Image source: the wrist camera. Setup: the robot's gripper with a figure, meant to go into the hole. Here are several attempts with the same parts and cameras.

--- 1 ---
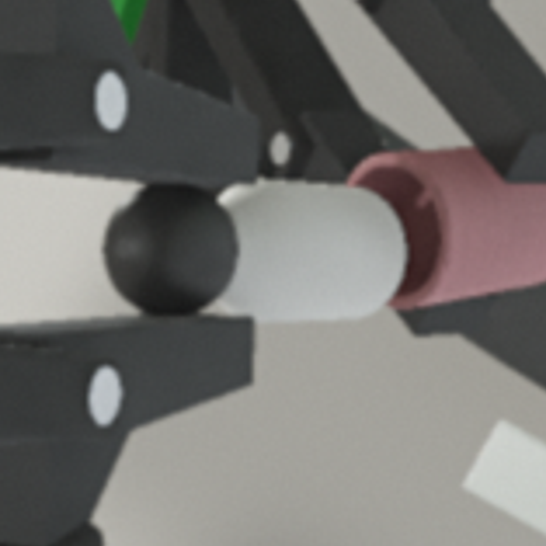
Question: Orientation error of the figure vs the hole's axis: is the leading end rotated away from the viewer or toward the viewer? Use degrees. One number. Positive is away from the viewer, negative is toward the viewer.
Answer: 13.3
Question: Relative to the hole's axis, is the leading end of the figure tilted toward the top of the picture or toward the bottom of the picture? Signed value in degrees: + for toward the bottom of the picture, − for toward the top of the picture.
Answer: 5.6
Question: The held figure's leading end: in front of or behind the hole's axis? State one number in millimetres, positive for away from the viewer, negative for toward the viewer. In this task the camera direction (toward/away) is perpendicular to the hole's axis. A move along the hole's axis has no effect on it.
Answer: 3.5
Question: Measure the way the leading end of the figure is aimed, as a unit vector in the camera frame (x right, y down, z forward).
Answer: [0.67, 0.02, 0.75]
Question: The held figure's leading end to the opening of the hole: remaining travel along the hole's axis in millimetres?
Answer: 3.8 mm

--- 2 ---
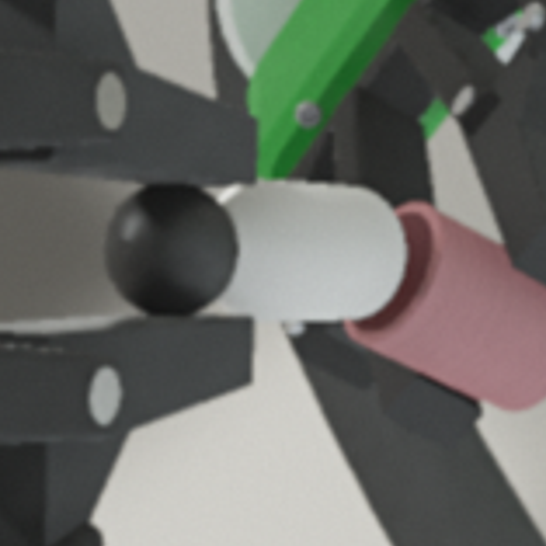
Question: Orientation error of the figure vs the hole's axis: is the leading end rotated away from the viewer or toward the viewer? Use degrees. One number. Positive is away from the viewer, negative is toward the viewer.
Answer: 29.9
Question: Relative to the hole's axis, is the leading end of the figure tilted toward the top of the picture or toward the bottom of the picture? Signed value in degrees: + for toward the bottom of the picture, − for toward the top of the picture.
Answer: -14.1
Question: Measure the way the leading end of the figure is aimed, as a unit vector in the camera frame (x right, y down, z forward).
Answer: [0.67, 0.02, 0.75]
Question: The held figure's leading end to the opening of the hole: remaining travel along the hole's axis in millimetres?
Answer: 6.0 mm

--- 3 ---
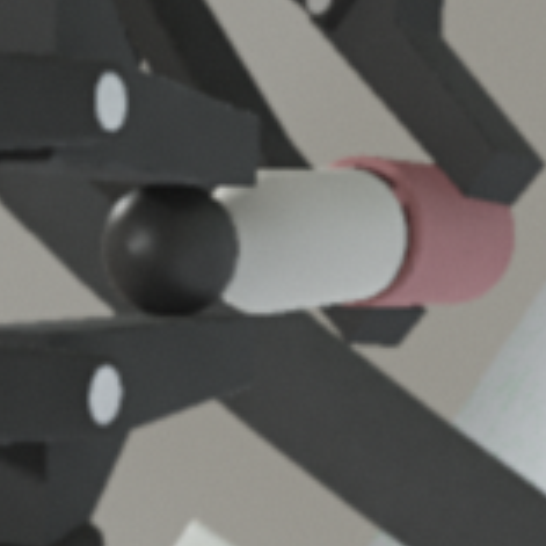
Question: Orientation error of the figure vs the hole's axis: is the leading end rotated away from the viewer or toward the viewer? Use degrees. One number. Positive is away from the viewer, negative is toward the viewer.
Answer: 0.0
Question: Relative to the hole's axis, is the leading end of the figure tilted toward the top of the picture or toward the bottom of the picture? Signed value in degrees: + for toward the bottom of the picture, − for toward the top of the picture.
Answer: -4.0
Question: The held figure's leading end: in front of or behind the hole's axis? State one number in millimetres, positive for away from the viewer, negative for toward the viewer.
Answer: -2.0
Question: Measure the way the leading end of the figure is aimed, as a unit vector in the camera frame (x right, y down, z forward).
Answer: [0.67, -0.04, 0.74]
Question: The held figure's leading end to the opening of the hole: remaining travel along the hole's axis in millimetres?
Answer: 4.0 mm

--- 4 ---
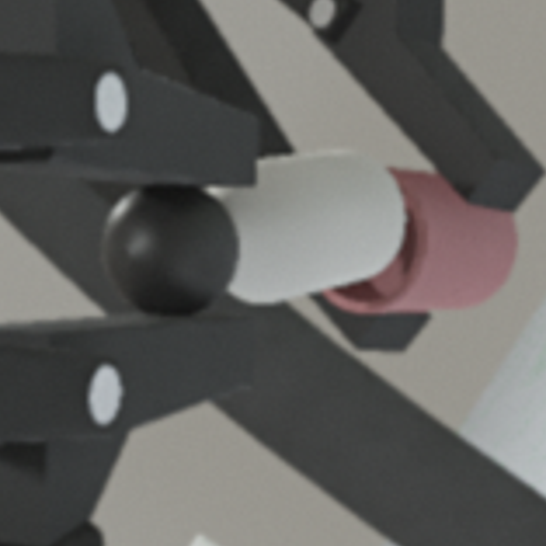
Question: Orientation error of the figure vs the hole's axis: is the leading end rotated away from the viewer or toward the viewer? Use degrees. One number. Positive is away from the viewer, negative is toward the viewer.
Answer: 0.4
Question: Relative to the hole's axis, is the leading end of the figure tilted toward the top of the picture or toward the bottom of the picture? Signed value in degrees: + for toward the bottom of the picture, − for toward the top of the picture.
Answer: -8.3
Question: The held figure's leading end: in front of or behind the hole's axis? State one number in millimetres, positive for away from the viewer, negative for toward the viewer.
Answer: -3.4
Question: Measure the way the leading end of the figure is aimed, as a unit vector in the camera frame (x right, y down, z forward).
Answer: [0.66, -0.12, 0.74]
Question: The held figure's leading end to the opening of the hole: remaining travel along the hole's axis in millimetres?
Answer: 7.9 mm

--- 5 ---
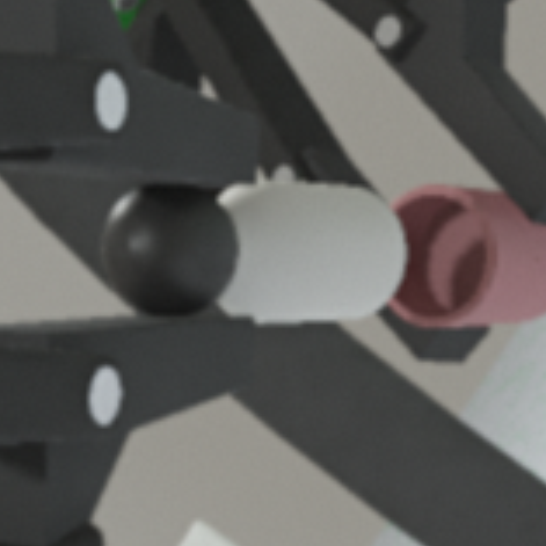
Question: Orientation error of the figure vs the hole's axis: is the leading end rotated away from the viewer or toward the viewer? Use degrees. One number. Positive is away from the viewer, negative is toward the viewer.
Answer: 0.0
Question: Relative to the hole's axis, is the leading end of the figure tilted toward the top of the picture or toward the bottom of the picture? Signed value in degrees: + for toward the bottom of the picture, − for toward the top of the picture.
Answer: 0.0
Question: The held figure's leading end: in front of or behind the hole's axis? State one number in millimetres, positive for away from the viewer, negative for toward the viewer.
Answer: 0.1
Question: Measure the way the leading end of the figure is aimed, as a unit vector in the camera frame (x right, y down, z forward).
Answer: [0.67, 0.02, 0.75]
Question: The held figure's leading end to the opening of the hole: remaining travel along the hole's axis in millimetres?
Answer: 18.8 mm

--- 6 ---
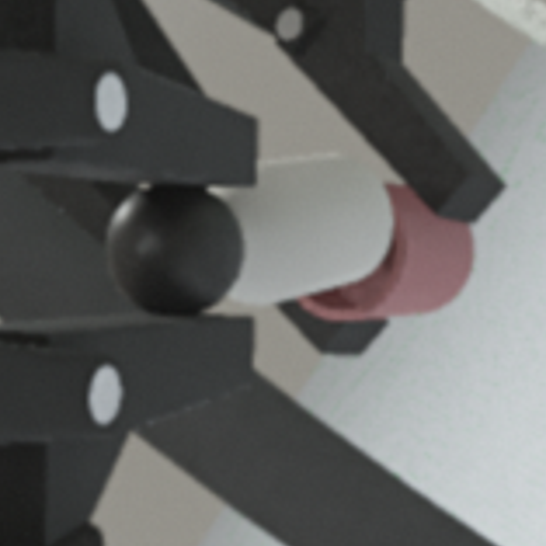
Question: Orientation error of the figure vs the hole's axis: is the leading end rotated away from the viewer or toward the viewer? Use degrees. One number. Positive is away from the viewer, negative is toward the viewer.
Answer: -2.5
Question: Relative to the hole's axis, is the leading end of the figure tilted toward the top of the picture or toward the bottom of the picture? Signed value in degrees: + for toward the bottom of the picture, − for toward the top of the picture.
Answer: -7.5
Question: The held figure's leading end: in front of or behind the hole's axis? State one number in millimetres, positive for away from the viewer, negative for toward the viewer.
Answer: -5.4
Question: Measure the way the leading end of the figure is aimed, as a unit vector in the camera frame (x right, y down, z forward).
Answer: [0.60, -0.11, 0.79]
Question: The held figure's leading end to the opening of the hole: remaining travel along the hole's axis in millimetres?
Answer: 11.8 mm

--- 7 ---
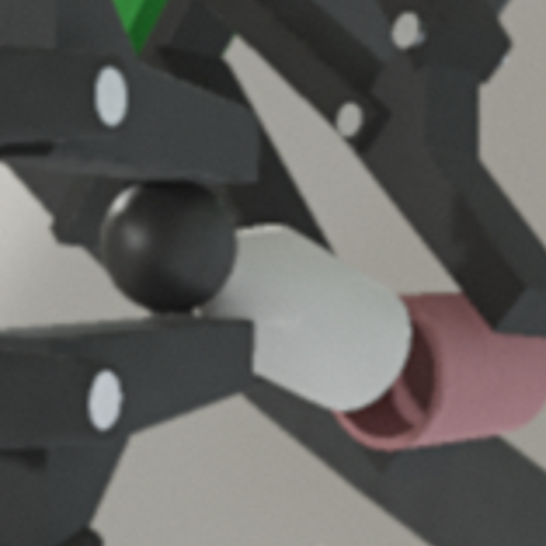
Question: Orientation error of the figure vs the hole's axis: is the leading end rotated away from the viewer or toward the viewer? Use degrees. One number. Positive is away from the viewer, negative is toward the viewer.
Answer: 3.0
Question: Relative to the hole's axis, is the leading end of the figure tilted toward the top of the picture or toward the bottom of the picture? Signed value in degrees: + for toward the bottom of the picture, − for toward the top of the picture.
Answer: 20.6
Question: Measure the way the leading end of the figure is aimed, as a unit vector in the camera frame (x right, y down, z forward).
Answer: [0.68, 0.38, 0.63]
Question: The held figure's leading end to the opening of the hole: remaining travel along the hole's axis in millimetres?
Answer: 4.6 mm

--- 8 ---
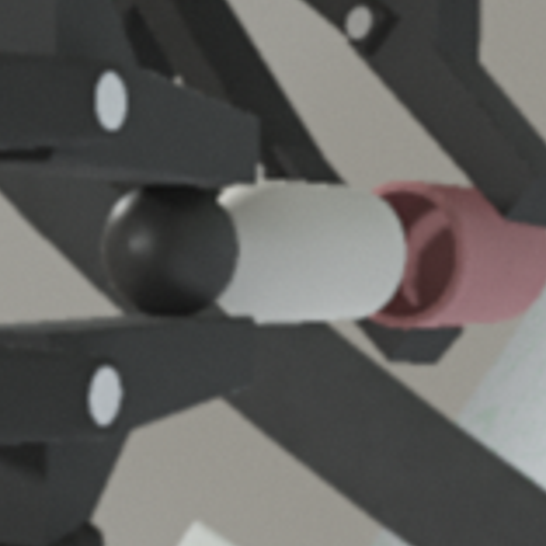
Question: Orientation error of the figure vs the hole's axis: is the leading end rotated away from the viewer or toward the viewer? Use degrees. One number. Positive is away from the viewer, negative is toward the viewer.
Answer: 0.0
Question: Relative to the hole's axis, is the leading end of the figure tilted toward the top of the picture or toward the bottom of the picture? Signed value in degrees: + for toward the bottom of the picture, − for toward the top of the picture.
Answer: 0.0
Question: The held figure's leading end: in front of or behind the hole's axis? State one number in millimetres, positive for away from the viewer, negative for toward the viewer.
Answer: 0.0
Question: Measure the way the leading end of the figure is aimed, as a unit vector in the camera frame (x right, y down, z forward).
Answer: [0.67, 0.02, 0.75]
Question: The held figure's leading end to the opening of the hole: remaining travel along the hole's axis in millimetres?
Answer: 11.2 mm
